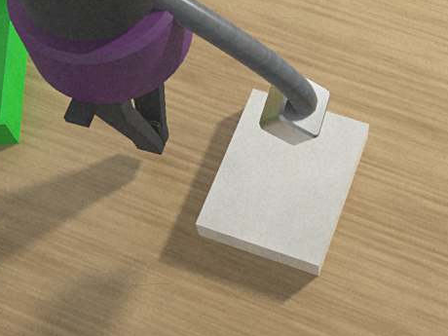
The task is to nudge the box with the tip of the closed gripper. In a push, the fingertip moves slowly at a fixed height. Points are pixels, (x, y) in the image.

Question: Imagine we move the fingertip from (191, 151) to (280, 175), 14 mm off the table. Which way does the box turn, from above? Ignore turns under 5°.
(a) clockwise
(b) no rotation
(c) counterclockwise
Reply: b
